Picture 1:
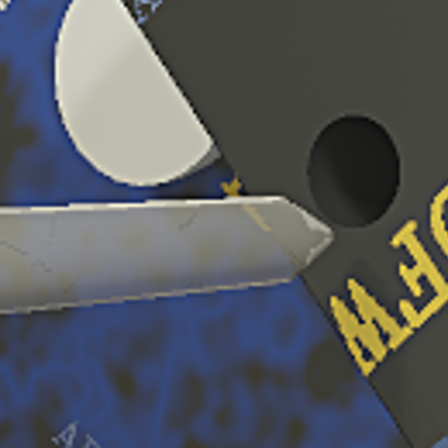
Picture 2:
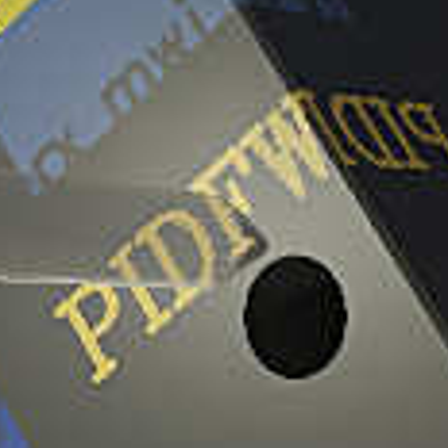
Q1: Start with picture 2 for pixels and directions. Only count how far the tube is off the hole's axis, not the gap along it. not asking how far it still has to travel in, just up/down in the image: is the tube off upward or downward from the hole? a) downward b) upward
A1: b

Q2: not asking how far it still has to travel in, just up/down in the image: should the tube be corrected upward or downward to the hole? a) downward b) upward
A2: a

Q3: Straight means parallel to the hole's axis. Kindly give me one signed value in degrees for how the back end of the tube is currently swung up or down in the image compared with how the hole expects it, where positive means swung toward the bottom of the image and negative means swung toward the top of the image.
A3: -3°

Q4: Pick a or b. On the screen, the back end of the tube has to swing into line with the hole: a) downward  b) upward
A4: a
